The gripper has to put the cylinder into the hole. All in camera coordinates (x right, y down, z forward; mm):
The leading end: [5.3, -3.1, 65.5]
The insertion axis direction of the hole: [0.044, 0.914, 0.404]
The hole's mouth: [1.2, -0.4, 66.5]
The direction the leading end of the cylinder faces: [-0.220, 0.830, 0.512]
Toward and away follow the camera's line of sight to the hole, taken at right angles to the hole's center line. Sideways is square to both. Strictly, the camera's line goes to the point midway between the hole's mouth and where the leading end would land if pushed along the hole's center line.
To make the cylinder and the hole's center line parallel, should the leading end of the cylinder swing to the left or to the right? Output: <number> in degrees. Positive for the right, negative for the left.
15
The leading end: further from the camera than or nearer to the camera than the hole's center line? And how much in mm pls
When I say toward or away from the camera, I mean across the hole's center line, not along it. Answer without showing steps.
further, 0.4 mm
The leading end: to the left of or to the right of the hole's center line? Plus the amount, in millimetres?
right, 4.2 mm
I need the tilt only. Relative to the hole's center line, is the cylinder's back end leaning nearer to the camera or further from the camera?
nearer
